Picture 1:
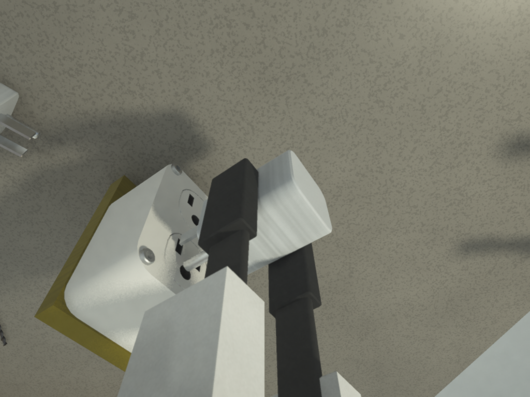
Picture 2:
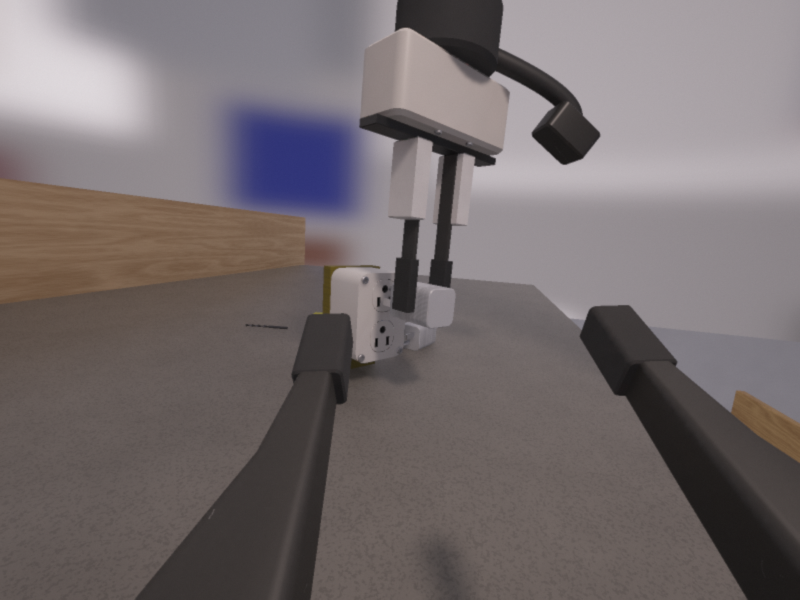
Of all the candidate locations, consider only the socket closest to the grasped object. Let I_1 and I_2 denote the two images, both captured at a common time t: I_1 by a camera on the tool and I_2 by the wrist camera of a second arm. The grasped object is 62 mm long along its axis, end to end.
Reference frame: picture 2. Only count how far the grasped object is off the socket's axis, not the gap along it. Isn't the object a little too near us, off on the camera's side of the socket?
No

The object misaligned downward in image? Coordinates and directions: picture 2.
No

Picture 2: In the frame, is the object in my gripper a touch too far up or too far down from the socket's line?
up

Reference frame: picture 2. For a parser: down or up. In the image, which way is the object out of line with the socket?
up
